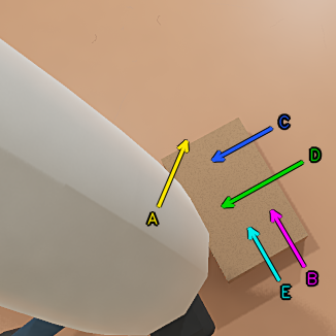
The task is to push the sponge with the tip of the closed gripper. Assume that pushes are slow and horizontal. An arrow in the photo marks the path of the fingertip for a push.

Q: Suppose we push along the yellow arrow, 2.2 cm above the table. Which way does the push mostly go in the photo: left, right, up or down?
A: up

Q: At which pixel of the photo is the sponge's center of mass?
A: (233, 200)

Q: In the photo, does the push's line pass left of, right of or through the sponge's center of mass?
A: Left of it

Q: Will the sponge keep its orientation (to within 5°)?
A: No
